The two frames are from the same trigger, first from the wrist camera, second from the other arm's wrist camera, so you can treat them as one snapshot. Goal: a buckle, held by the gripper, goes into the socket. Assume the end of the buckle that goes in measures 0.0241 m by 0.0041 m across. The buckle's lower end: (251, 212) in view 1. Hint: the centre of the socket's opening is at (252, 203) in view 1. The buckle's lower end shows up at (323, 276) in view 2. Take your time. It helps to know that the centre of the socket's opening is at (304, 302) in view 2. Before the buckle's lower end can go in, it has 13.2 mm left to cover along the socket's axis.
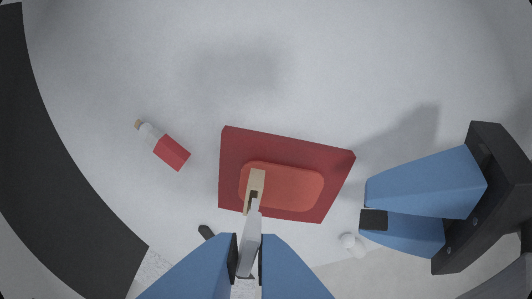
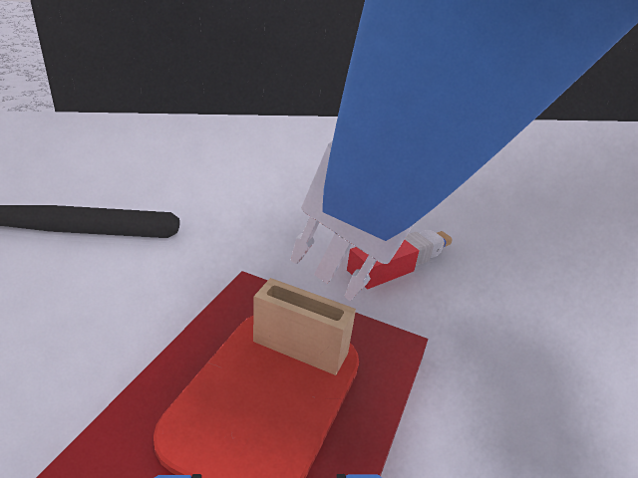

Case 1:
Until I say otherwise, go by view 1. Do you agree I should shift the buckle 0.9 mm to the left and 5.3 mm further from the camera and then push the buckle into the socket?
Not yet. Tilt the buckle's rear end 17° further from the camera, pivoting on its tip. Roll it 3° anticlockwise, as seen from its rear end. Then make that move, and guide it straight in.

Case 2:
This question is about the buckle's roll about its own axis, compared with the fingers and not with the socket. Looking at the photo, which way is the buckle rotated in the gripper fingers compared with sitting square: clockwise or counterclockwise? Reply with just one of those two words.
clockwise

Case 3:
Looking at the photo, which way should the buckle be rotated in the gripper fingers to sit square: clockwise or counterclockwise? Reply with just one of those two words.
counterclockwise
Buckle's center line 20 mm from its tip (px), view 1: (249, 232)
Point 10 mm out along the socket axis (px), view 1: (250, 214)
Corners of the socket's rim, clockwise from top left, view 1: (250, 189), (258, 191), (253, 215), (246, 213)
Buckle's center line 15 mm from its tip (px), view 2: (341, 241)
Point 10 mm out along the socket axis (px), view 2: (307, 277)
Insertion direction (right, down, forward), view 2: [-0.09, 0.82, 0.56]
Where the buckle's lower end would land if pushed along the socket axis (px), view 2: (319, 309)
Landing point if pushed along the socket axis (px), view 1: (254, 198)

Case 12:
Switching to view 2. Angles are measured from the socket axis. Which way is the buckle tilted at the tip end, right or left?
Left

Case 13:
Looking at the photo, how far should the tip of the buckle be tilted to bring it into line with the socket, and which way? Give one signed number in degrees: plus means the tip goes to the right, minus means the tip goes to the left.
15°

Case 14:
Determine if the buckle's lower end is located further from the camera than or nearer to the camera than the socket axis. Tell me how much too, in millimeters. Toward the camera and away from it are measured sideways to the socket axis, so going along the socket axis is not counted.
Nearer, 2.6 mm

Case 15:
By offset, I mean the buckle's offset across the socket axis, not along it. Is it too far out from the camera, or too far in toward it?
Too far in toward the camera, 2.6 mm.
